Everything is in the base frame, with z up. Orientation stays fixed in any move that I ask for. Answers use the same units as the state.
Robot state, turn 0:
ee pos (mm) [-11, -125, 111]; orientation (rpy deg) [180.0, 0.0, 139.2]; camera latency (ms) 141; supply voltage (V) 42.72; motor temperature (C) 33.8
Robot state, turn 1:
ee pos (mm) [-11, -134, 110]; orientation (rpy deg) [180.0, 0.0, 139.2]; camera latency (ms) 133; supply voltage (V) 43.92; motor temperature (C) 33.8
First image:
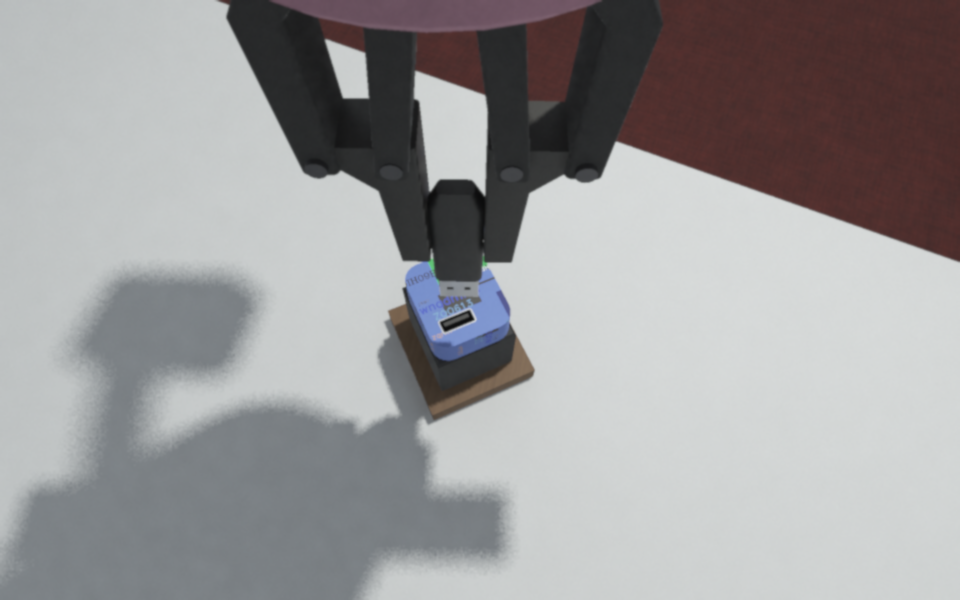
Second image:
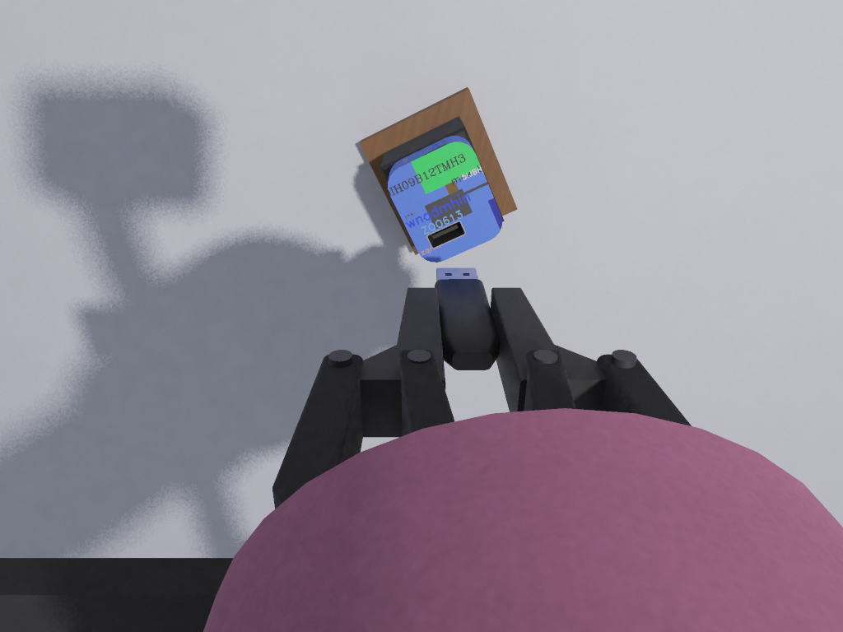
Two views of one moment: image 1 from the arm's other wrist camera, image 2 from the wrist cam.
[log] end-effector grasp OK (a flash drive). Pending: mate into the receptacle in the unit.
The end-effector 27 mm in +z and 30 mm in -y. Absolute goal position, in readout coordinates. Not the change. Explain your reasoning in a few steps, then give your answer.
Now at [-11, -134, 110]
Move by [0, -30, 27]
x: -11 + 0 = -11
y: -134 - 30 = -164
z: 110 + 27 = 137
Final answer: [-11, -164, 137]
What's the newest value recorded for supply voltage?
43.92 V
